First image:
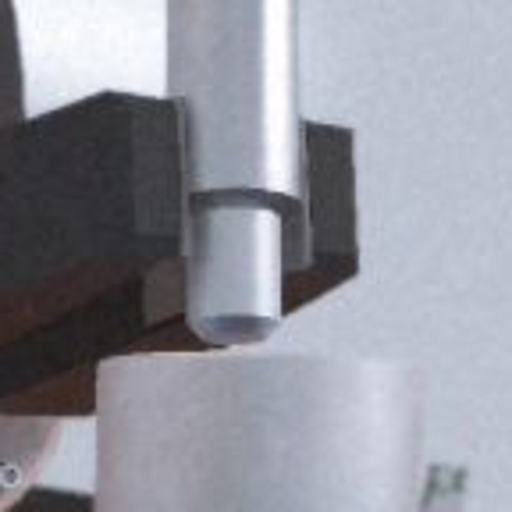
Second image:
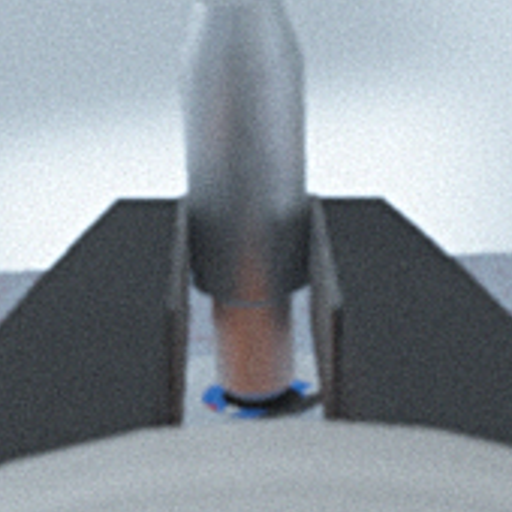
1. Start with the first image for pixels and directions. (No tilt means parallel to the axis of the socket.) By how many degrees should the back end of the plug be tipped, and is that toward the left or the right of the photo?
2°, toward the right.
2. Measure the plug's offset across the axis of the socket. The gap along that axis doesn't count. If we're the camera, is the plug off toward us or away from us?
away from us
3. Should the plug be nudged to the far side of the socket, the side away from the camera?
No
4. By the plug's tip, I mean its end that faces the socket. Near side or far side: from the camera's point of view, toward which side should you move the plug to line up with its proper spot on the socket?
Near side
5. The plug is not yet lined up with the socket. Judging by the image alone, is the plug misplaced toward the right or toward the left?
Toward the left
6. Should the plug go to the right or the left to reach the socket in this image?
The right
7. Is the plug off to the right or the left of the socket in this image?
The left
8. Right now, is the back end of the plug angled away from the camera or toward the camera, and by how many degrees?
Away from the camera, 6 degrees
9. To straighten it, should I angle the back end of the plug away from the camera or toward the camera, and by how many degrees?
Toward the camera, 6 degrees
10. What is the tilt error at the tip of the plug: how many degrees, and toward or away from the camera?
6° toward the camera
